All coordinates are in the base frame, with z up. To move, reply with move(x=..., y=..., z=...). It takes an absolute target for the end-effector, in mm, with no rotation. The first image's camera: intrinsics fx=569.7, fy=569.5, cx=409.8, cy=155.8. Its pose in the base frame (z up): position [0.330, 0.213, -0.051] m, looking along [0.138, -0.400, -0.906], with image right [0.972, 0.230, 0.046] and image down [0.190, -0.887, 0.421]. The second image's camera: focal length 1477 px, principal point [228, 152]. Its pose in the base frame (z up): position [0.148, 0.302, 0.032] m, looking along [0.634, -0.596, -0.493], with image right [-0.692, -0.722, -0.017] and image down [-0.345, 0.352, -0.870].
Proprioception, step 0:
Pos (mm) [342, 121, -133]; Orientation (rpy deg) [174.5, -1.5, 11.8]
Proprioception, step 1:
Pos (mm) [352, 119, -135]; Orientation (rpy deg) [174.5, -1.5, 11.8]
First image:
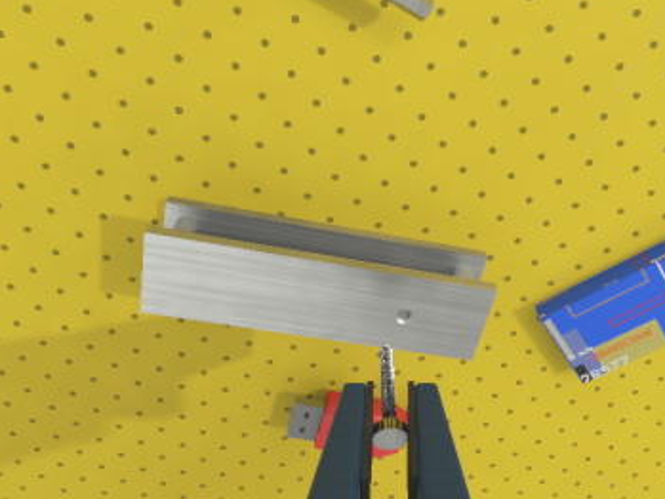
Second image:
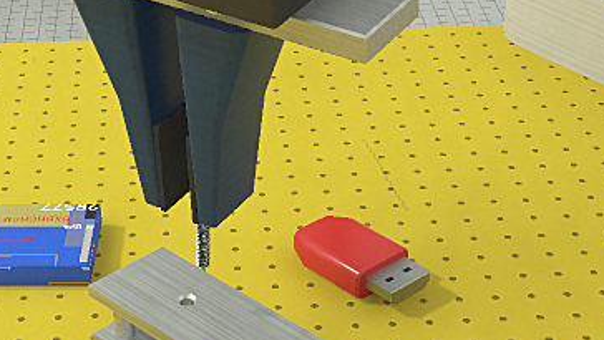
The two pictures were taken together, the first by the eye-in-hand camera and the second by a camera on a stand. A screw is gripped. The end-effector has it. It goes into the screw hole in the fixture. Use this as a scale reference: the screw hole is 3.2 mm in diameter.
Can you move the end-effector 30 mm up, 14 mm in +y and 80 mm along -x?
move(x=272, y=133, z=-105)
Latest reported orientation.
[174.5, -1.5, 11.8]
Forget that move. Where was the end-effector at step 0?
[342, 121, -133]
